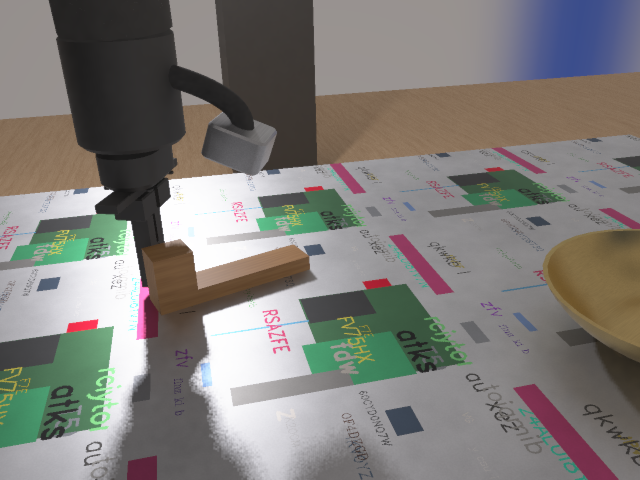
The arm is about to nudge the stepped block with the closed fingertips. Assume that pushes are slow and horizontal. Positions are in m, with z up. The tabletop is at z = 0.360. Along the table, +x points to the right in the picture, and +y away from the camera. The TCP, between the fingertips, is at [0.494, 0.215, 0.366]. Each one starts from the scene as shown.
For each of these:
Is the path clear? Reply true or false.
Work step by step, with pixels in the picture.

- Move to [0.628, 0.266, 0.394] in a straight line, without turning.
Path of the gripper's tip: [156, 280] to [335, 214]
Height above the table: 0.006 m to 0.034 m
After 0.012 m, a finger hits the stepped block at [174, 282].
Answer: false

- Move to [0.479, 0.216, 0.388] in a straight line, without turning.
Path of the gripper's tip: [156, 280] to [131, 253]
Height above the table: 0.006 m to 0.028 m
Nothing is in the way.
Answer: true

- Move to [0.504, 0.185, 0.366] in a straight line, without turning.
Path of the gripper's tip: [156, 280] to [159, 302]
Height above the table: 0.006 m to 0.006 m
After 0.003 m, a finger hits the stepped block at [158, 289].
Answer: false
